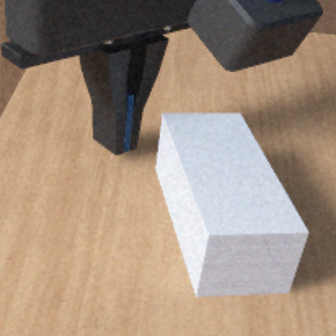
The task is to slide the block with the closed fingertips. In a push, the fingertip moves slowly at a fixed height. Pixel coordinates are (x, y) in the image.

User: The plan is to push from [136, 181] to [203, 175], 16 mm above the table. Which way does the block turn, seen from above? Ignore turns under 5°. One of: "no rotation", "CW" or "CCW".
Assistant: CW
